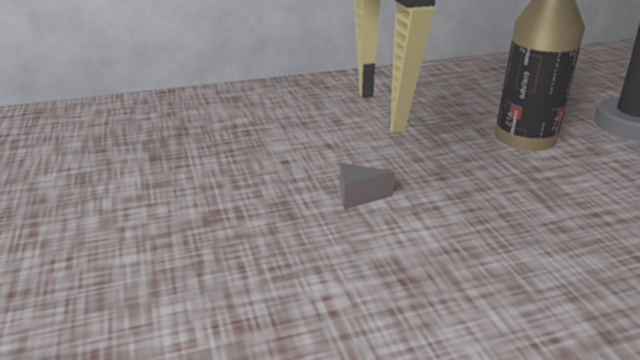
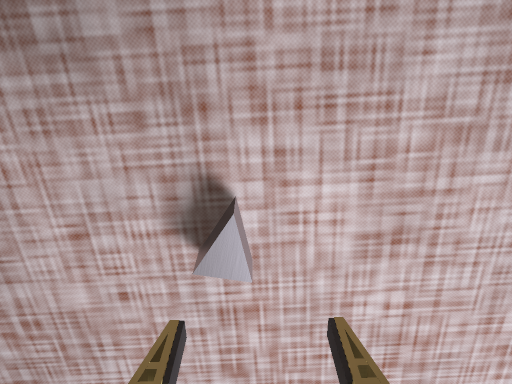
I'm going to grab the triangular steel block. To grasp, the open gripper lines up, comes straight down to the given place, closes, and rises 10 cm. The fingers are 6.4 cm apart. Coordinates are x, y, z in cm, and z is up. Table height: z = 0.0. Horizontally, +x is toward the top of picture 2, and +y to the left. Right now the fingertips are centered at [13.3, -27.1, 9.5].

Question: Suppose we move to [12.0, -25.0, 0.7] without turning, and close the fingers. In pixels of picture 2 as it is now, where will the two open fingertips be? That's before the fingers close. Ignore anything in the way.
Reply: [181, 246] and [271, 245]

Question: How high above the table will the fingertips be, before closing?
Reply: 0.7 cm

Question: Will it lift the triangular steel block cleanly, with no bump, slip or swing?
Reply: Yes.
